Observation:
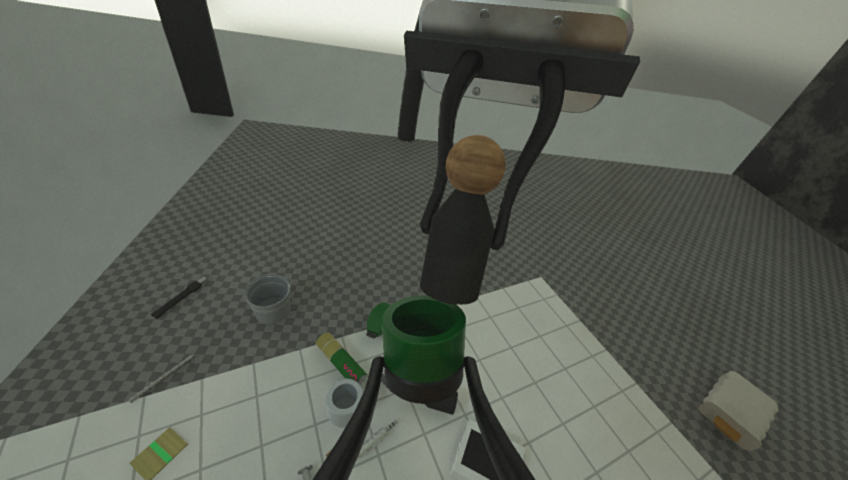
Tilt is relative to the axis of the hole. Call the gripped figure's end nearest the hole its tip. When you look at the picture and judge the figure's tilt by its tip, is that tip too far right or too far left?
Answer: The tip is too far left.
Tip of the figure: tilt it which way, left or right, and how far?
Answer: 10° to the right
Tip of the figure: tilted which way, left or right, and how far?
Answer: 10° to the left
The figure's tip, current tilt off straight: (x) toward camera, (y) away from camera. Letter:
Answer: x
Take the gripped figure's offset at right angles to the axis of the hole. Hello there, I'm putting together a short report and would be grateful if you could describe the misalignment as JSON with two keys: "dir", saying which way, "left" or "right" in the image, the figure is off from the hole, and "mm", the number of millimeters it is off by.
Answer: {"dir": "right", "mm": 9}
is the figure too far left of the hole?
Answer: no
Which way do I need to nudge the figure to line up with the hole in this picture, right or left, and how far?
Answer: Left, 9 mm
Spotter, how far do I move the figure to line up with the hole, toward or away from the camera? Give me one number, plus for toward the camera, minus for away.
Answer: +6 mm
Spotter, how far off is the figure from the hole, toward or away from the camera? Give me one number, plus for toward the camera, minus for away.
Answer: -6 mm
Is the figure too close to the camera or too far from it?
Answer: Too far
